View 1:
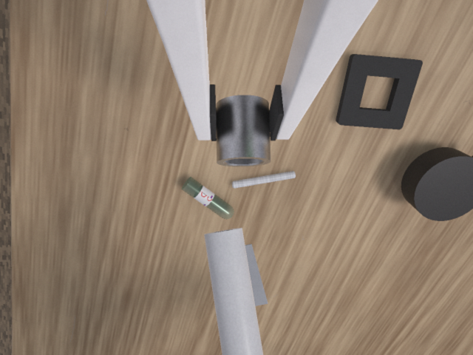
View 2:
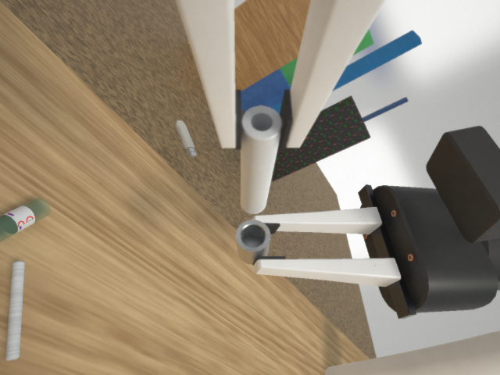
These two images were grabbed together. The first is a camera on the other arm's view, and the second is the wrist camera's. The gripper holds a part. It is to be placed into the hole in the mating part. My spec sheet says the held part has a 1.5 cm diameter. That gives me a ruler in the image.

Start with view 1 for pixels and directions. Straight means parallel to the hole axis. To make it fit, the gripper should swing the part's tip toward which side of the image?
Right

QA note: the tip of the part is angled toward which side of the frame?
Left

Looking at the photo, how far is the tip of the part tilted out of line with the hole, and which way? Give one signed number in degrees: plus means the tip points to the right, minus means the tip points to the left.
-8.4°

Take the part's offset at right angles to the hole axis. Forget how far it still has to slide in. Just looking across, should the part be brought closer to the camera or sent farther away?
farther away

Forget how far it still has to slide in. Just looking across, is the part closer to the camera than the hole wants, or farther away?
closer

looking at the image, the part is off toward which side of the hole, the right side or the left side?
the left side

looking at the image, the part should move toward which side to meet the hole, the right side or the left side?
the right side
